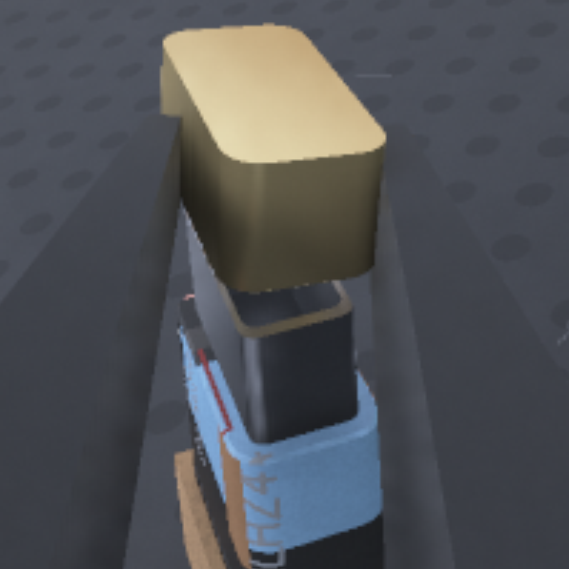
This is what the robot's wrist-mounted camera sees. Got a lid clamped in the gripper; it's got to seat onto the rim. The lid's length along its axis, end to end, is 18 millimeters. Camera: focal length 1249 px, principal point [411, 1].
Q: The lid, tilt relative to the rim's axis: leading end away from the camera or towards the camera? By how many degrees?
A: 0 degrees

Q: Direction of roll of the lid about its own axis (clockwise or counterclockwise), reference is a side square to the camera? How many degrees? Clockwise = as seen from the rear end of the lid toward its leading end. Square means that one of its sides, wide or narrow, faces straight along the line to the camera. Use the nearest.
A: 17 degrees counterclockwise

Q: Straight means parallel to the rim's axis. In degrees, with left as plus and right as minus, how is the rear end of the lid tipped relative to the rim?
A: -7°

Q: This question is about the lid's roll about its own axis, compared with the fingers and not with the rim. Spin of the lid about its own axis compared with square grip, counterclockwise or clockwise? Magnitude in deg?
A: 18 degrees counterclockwise

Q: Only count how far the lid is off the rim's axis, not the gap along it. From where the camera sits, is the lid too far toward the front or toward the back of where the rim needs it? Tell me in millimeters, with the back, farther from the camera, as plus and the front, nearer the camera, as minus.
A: -3 mm

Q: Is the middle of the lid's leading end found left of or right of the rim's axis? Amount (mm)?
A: 0 mm

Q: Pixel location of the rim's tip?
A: [263, 254]

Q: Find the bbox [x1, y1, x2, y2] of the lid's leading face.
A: [154, 129, 386, 299]

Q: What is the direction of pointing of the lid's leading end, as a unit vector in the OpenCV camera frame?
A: [-0.08, 0.93, 0.34]

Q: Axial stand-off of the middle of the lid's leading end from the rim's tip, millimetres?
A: 10 mm

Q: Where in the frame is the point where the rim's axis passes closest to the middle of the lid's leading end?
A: [257, 194]

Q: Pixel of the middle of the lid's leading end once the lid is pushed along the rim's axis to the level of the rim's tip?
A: [266, 264]
